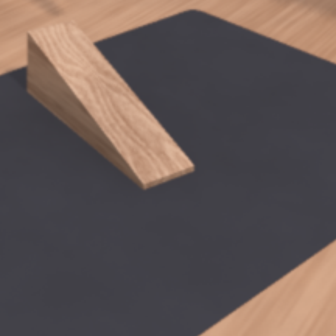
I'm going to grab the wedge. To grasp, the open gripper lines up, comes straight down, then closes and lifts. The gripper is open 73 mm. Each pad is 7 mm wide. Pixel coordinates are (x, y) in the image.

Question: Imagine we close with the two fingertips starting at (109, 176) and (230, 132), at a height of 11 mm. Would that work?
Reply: No
